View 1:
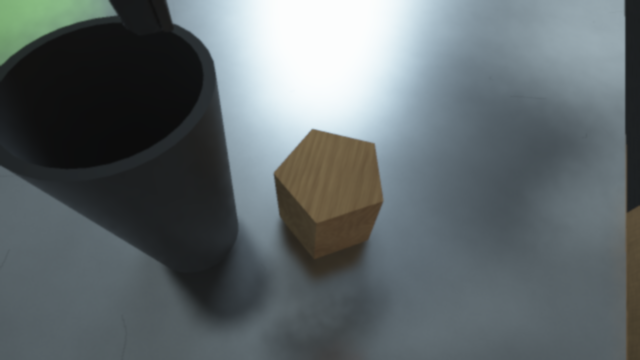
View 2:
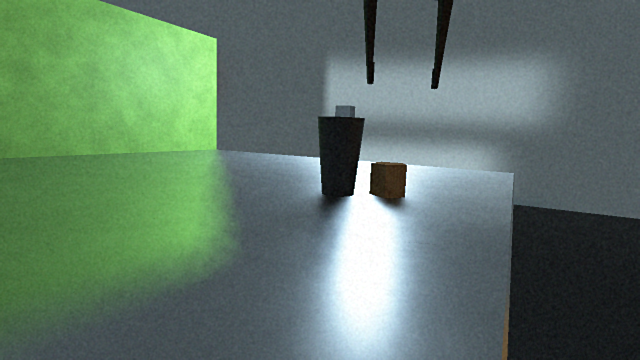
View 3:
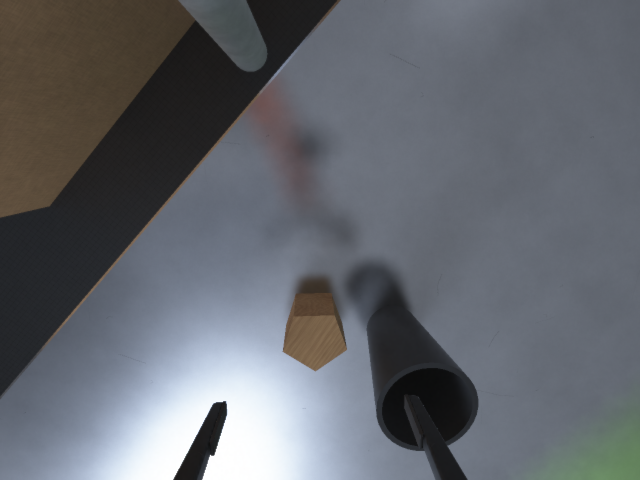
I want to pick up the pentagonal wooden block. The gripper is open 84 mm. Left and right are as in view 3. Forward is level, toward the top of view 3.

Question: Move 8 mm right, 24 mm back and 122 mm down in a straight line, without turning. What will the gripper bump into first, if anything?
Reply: The cup
